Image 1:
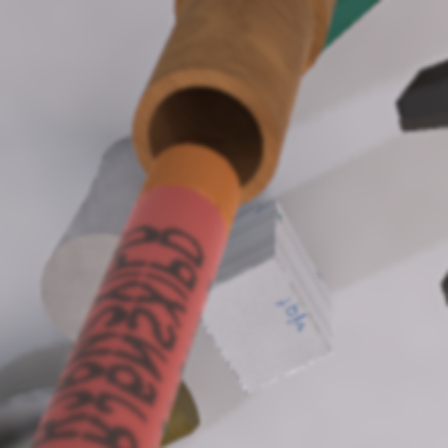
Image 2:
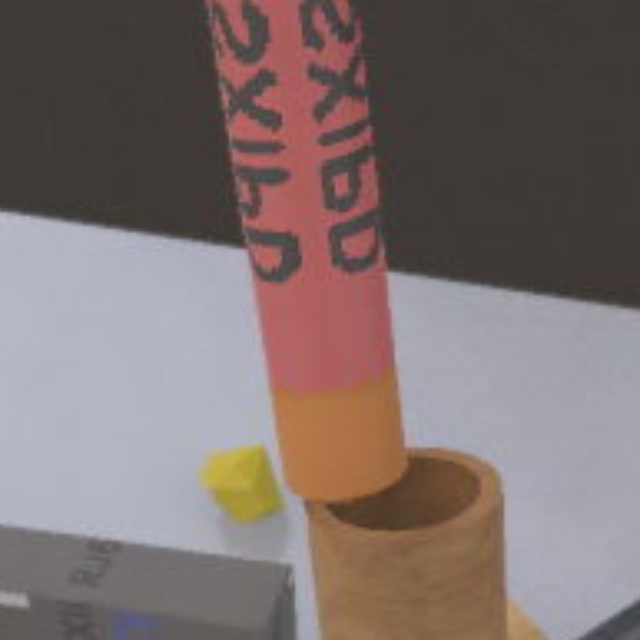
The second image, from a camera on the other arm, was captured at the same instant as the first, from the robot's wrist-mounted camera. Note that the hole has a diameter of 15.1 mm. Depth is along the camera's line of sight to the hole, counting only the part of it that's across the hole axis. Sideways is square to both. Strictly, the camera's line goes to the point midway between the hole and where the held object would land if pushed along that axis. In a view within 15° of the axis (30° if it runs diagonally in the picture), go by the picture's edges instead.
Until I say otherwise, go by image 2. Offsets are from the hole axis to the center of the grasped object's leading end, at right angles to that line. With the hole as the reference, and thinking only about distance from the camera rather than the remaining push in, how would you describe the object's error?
Further from the camera than the target
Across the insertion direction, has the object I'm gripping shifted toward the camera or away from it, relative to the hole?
It has shifted away from the camera.
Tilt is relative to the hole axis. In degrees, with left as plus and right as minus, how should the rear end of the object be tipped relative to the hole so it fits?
-2°
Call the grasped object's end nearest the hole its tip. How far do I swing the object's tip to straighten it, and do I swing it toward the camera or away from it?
2°, away from the camera
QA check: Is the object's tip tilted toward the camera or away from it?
The tip is tilted 2° toward the camera.
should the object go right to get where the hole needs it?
yes
